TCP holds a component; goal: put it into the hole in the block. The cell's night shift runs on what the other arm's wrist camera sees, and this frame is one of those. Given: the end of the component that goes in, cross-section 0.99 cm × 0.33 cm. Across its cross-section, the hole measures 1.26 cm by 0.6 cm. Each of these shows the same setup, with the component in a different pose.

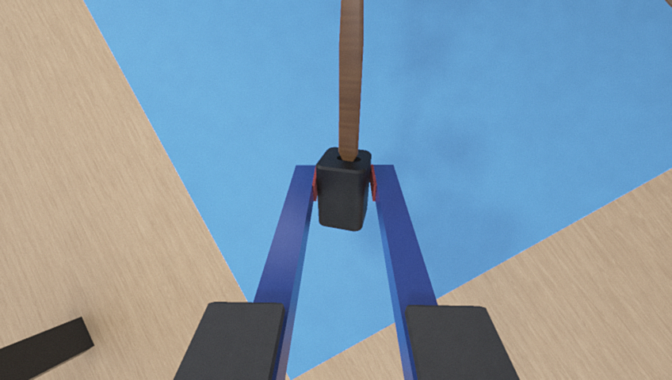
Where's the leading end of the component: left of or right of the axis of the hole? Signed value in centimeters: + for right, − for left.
0.0
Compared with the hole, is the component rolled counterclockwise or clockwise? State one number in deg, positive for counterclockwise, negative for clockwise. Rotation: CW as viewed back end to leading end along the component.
-3
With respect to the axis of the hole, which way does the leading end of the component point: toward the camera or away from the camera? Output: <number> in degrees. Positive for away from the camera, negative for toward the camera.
0
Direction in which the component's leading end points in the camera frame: [0.00, 0.84, 0.54]
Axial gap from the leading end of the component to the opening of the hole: 0.0 cm

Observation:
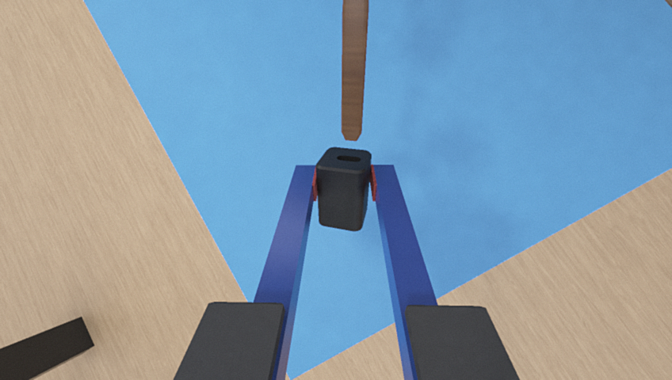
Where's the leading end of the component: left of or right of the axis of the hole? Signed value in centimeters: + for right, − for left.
+0.1
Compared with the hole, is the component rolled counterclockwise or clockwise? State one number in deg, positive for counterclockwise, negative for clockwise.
+2
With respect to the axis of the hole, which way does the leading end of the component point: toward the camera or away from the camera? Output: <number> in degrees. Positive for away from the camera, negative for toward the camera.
0
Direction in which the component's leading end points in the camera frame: [0.00, 0.84, 0.54]
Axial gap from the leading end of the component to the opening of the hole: 1.0 cm

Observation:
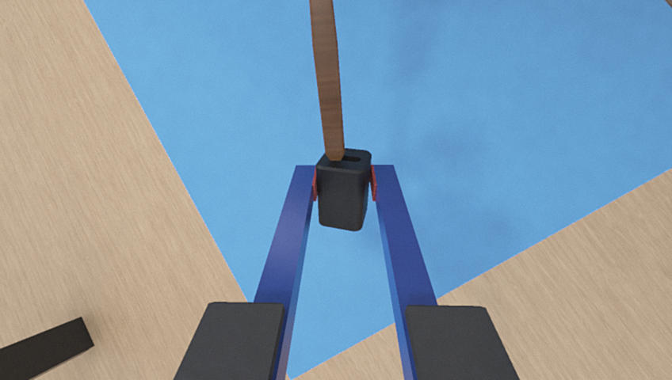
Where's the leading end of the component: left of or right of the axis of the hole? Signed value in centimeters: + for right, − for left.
-0.7
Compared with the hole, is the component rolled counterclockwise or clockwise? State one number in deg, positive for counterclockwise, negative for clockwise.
+9
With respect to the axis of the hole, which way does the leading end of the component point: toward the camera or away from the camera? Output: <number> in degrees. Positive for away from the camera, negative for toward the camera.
+2
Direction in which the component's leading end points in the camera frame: [0.08, 0.82, 0.57]
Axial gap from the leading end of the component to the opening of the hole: 0.0 cm

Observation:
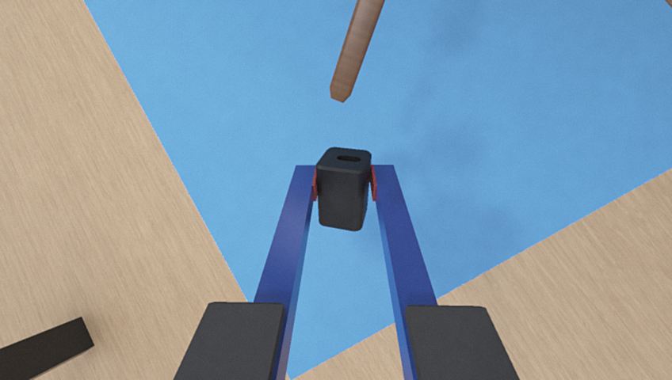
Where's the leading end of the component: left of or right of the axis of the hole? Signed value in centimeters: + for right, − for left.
-0.6
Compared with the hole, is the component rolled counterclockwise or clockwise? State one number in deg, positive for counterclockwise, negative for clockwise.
+4
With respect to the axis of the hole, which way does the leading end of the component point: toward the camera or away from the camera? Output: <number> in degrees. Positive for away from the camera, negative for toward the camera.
-5
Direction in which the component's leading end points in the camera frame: [-0.34, 0.83, 0.44]
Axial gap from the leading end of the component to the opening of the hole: 2.9 cm

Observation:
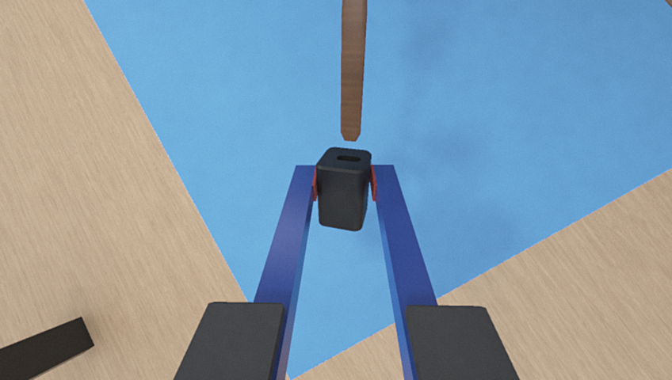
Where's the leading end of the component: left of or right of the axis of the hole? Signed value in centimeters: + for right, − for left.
0.0
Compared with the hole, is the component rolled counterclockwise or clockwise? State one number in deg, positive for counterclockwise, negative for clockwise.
0
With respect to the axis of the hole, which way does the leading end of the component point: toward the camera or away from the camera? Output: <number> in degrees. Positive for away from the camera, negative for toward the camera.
0
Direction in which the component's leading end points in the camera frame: [0.00, 0.84, 0.54]
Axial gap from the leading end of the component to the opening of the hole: 1.0 cm

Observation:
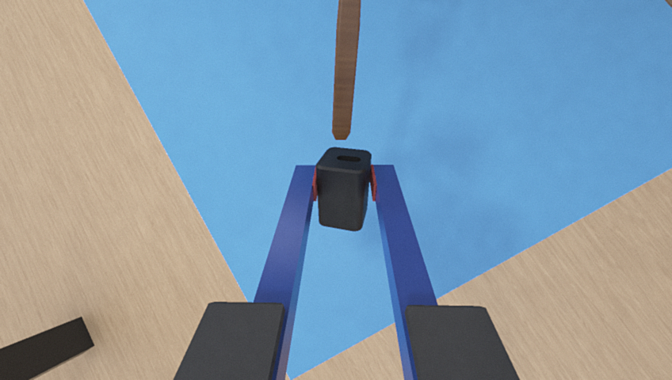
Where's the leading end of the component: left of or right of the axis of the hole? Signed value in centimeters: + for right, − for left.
-0.4
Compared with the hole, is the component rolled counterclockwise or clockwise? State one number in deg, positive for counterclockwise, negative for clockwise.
+22
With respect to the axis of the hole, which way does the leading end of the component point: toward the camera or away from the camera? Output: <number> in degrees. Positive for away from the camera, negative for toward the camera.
+1
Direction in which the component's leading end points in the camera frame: [-0.05, 0.83, 0.56]
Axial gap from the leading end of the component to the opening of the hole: 0.6 cm
